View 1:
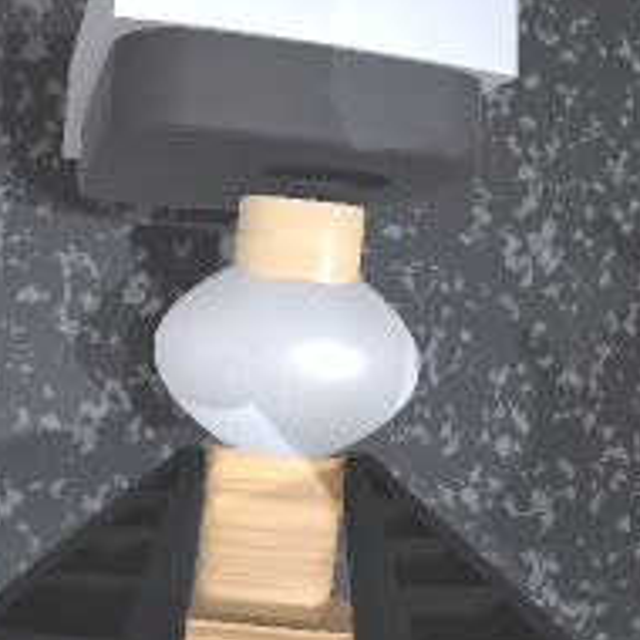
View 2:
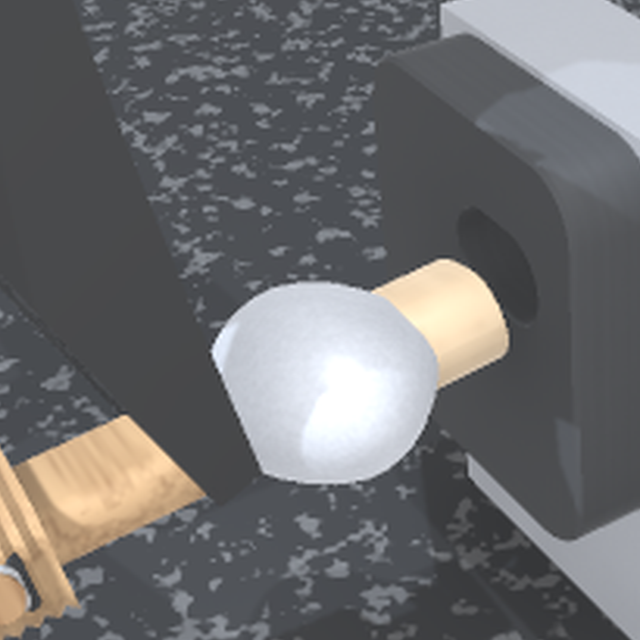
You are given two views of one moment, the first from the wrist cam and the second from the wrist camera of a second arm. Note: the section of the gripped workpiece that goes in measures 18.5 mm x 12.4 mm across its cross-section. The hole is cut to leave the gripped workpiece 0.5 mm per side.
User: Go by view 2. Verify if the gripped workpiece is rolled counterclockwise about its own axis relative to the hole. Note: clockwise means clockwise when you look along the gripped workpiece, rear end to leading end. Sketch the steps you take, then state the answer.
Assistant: Across its leading end, its midline runs from (461, 265) to (487, 345)
Matched to the hole, that would run from (467, 269) to (481, 340)
So it's rolled about 17° counterclockwise
=> Yes
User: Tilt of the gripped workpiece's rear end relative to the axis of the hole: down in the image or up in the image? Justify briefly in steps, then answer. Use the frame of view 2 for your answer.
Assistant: Leading end at (474, 305)
50 mm back along its center line: (125, 472)
If it were straight, that would be at (117, 440)
The difference has a component of 33.4 px down in the image
At about 8.39 px/mm, that's 33.4 / 8.39 = 4.0 mm
Its rear end leans asin(4.0 / 50) = 5° that way, so its leading end points up in the image
=> Down
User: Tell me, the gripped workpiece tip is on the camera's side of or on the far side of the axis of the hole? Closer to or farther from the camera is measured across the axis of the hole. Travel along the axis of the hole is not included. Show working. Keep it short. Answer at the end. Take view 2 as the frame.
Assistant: View 2: leading end at (474, 305), hole at (496, 266)
View 1: leading end at (303, 202), hole at (327, 178)
Let g be the gap along the axis, d the offset away from view 2's camera, and s the offset downward in view 2
s ≈ 3.8 mm
In view 2 it looks 4.5 mm out along the axis: 0.91 g + 0.42 d = 4.5
In view 1 it looks -3.3 mm across the axis (right is positive): -0.95 d + 0.32 s = -3.3
Solving: g = 2.8 mm, d = 4.8 mm
=> Far side
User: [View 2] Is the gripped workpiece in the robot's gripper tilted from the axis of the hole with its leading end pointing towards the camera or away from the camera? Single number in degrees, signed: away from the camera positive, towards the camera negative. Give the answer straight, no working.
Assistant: -5
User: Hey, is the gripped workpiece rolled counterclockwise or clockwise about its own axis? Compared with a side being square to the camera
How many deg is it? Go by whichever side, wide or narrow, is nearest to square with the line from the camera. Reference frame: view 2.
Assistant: Clockwise, 23°
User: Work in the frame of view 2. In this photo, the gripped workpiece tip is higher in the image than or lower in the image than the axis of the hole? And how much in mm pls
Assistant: Lower, 3.8 mm
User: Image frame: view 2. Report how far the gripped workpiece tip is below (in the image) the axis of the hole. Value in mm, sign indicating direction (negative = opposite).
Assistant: 3.8
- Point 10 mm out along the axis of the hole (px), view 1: (324, 247)
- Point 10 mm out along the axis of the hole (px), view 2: (429, 291)
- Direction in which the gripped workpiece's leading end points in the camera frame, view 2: [0.80, -0.37, 0.47]
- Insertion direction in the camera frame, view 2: [0.79, -0.28, 0.55]
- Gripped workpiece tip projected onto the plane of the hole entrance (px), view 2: (492, 298)
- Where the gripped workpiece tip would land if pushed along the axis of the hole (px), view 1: (304, 183)
